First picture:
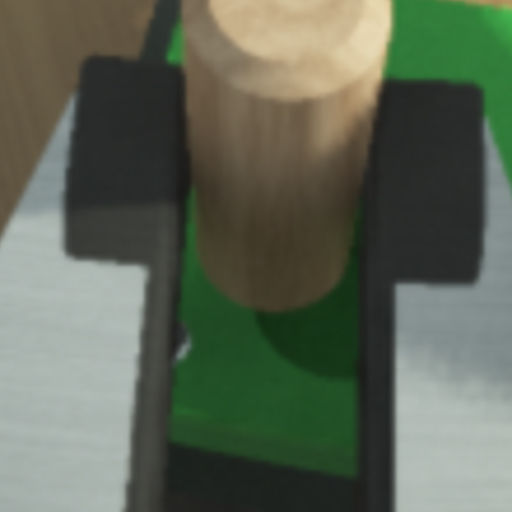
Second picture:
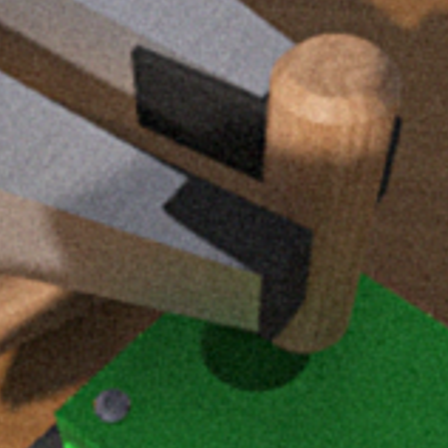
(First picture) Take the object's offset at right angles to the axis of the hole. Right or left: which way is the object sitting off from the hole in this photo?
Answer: left
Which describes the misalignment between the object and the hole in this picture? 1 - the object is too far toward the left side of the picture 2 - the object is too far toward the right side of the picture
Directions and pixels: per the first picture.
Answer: 1
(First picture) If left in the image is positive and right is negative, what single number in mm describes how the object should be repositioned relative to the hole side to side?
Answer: -6.1 mm
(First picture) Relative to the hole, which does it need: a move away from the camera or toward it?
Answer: toward
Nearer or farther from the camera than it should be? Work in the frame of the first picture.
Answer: farther
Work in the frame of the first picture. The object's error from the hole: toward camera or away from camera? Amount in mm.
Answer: Away from camera, 3.1 mm.
